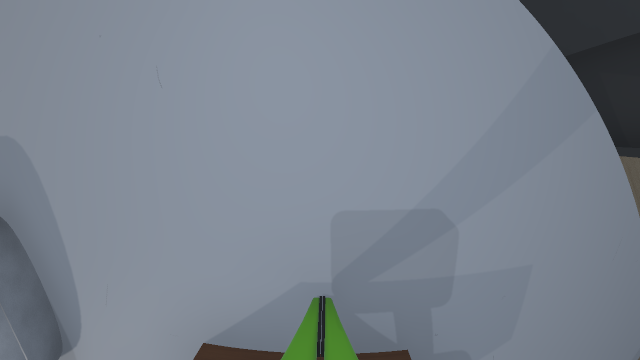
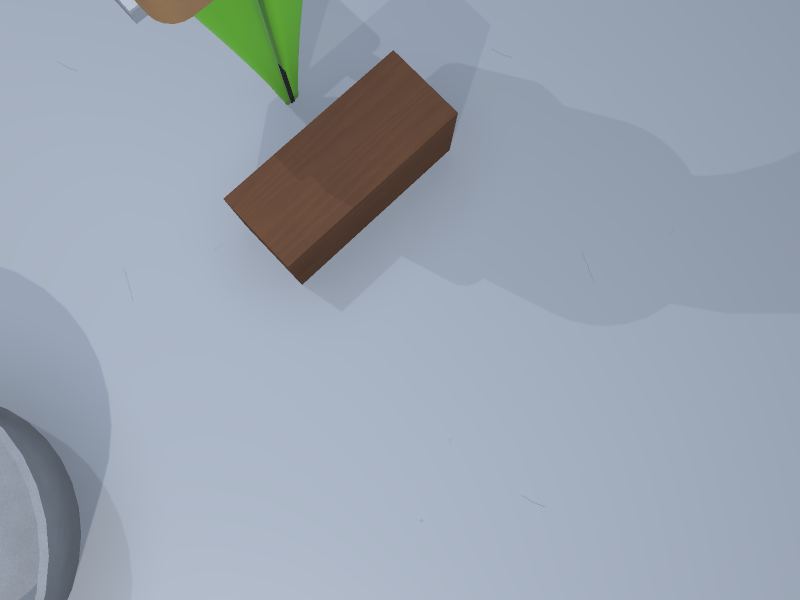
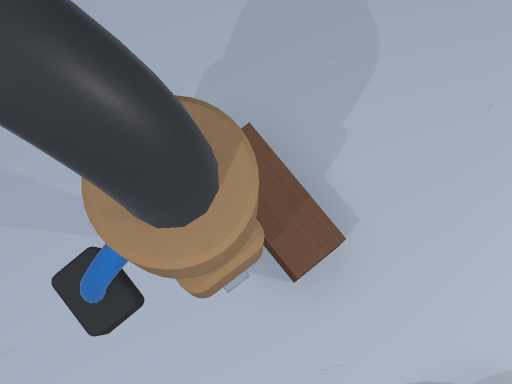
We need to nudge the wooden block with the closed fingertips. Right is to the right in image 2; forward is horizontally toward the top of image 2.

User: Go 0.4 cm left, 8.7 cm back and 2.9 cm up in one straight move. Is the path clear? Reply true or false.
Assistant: false
